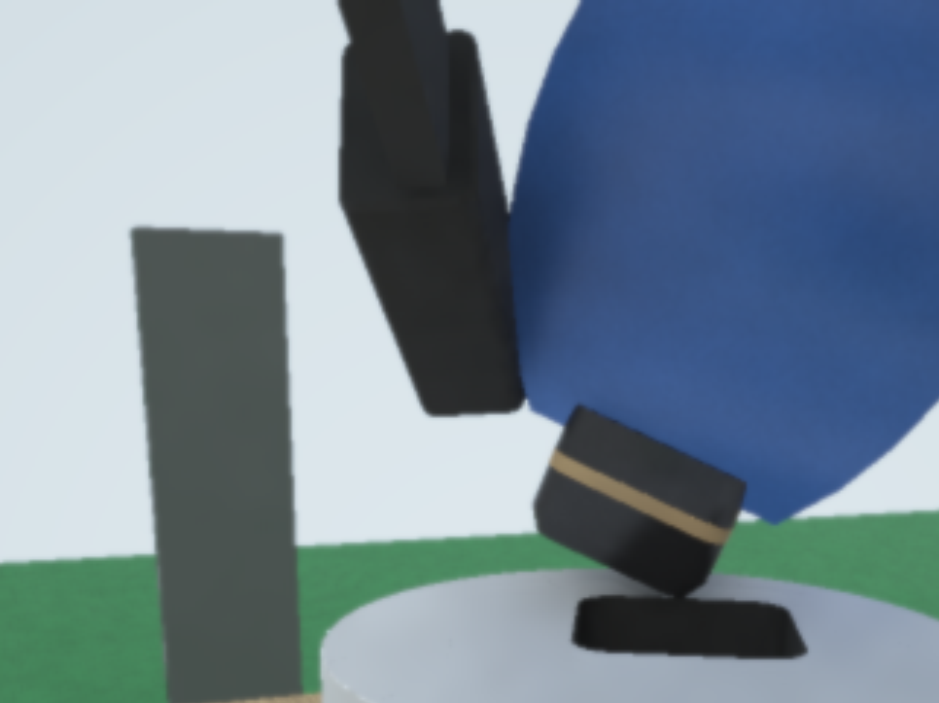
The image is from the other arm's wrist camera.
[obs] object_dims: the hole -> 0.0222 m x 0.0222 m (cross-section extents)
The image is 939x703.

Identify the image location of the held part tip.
(621, 548)

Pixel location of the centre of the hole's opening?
(685, 624)

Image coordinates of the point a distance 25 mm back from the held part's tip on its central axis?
(718, 334)

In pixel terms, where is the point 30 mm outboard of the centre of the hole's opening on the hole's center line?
(705, 307)

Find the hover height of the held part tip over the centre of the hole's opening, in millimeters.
4.0

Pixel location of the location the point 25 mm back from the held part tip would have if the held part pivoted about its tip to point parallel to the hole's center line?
(631, 313)

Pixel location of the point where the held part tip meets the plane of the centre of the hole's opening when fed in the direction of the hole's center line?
(619, 583)

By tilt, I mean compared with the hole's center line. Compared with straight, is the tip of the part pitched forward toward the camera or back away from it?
The tip is pitched back away from the camera.

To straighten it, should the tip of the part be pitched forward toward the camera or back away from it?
The tip should be pitched forward toward the camera.

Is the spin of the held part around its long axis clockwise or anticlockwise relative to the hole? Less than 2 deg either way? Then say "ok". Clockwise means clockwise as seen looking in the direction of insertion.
clockwise

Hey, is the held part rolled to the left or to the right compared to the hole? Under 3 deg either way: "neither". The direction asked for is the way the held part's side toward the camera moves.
left

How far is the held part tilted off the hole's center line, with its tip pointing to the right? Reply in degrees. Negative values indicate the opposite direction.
-21

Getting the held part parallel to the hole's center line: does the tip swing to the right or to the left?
right

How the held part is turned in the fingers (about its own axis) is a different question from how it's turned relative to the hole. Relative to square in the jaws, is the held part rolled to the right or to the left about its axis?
left

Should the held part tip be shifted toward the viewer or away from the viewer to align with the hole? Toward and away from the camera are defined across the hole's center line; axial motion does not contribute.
toward

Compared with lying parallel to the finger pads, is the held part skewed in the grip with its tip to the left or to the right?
left
